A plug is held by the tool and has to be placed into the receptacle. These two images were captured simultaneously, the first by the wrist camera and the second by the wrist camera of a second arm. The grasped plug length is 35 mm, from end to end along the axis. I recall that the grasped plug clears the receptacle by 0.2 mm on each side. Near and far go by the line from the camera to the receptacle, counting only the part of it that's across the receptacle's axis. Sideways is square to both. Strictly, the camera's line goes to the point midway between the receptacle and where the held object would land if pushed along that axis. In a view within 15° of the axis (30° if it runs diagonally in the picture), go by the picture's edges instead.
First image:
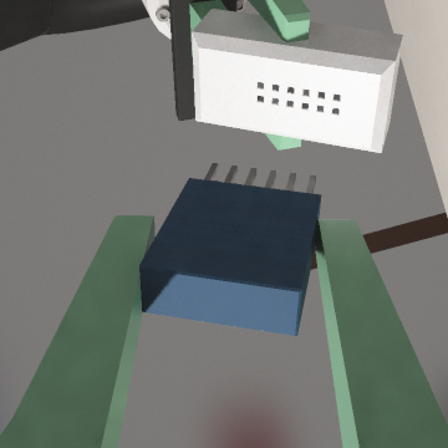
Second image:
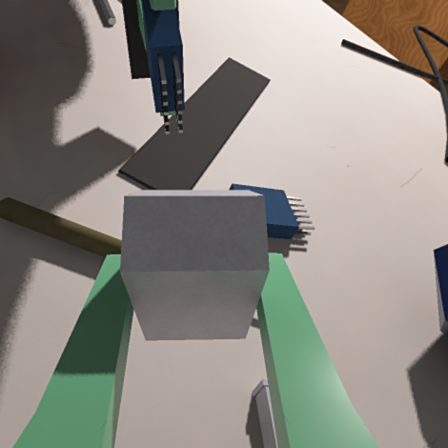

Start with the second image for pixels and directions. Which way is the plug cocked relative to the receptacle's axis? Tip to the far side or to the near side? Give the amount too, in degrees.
Near side, 6°
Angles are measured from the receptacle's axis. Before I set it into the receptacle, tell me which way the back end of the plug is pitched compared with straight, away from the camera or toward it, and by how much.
Away from the camera by 6°
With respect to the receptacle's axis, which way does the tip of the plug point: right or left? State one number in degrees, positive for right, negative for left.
8
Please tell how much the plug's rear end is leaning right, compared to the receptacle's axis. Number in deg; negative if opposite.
-8
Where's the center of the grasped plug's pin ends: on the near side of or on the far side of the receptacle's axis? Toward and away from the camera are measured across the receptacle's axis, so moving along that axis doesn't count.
Far side
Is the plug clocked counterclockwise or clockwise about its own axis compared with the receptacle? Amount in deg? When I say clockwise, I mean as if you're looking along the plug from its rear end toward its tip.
0°
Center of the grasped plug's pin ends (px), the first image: (263, 180)
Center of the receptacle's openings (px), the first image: (297, 98)
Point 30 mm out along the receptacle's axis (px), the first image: (260, 174)
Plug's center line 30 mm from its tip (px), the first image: (226, 280)
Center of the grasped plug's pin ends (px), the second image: (173, 108)
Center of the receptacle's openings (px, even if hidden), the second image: (192, 243)
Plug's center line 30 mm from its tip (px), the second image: (159, 27)
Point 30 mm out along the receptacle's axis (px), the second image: (192, 128)
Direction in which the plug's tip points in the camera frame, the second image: [0.18, 0.86, -0.48]
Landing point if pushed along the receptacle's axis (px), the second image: (171, 249)
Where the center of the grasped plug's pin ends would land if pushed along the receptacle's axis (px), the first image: (311, 81)
